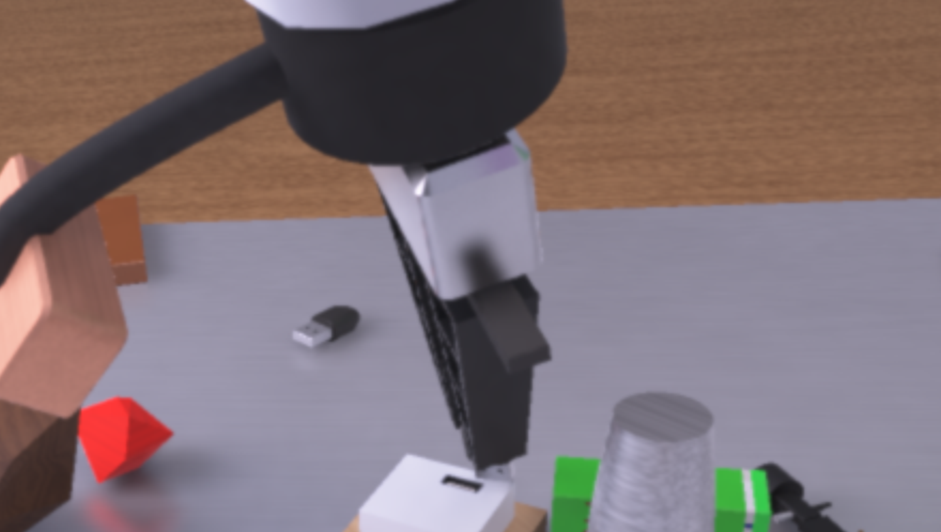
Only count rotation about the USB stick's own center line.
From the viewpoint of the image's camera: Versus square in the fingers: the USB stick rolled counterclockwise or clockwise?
Clockwise
